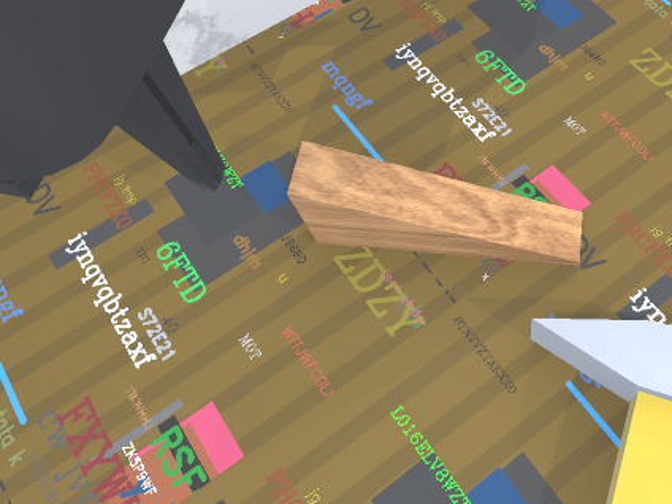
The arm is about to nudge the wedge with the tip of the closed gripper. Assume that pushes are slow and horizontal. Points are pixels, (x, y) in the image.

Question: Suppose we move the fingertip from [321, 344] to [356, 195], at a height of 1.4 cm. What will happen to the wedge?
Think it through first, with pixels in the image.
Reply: In the image, it goes mostly up.
The center of mass is at [409, 210].
The push's line passes left of the center of mass.
Pushing up, left of the center of mass, turns it clockwise.
Answer: It slides, and turns clockwise by about 25° (seen from above).
